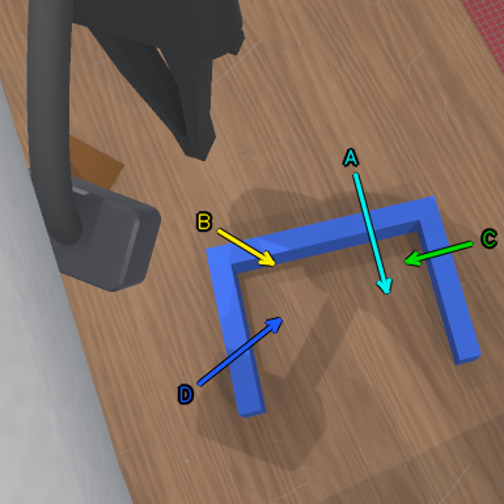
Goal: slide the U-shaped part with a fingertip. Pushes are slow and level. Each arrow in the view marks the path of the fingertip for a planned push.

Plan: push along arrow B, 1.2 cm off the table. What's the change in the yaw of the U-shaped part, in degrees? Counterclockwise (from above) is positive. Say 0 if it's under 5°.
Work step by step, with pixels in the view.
The push goes from (219, 231) to (272, 263).
In the view, it goes mostly right.
The center of mass is at (335, 280).
The push's line passes below the center of mass.
Pushing right, below the center of mass, turns it counterclockwise.
Answer: 12
